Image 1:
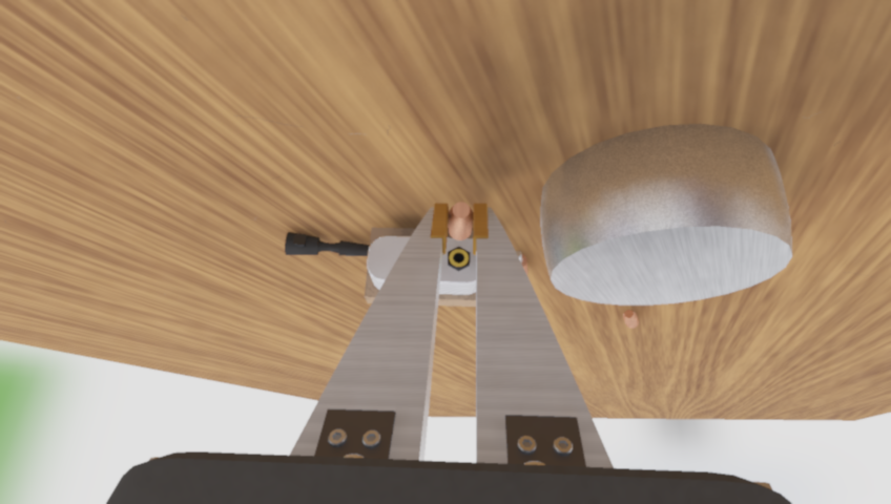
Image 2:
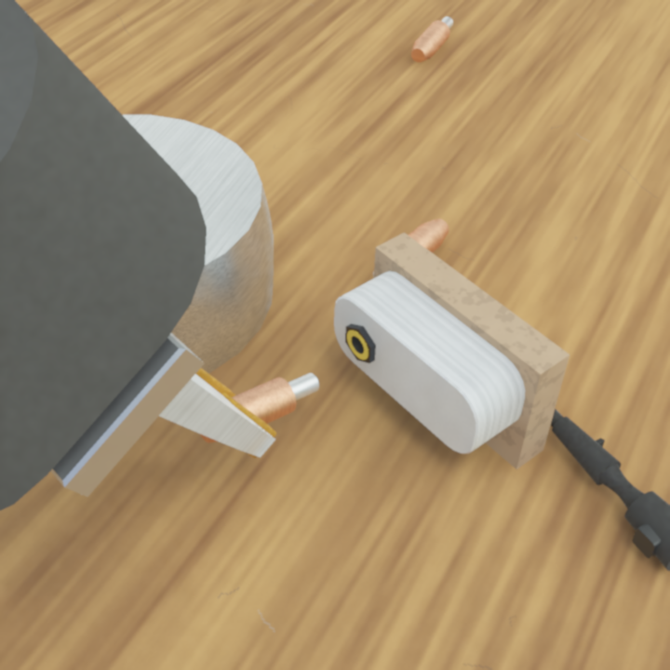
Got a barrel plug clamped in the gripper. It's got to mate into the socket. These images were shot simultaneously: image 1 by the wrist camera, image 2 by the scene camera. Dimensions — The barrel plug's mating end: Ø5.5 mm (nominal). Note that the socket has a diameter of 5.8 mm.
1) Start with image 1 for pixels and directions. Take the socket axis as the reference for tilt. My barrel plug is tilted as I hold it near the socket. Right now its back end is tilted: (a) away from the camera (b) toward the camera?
b

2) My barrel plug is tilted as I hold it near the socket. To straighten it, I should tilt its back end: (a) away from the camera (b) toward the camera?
a

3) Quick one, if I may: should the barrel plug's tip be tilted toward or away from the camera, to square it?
Toward

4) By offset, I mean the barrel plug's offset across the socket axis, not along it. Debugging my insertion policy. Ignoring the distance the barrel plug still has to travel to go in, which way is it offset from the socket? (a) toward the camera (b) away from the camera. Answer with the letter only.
b

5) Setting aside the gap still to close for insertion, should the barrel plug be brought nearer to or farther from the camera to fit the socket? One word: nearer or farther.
nearer
